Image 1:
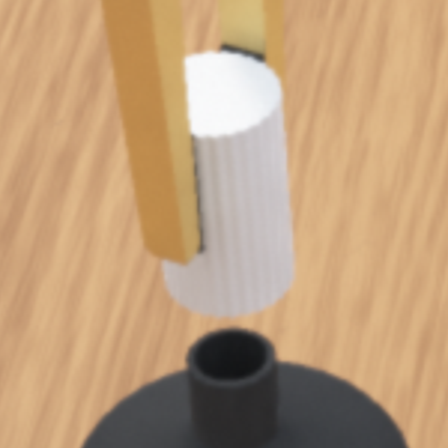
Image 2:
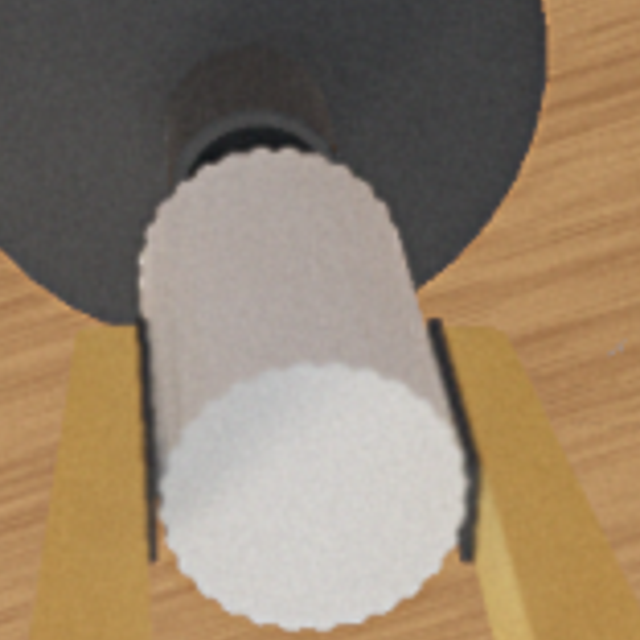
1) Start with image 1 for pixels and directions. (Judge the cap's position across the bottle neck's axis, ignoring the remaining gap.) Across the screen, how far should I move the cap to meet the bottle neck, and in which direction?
0.7 mm to the left
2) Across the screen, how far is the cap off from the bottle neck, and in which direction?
0.7 mm to the right
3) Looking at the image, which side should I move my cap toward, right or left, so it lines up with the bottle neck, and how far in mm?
Left, 0.7 mm
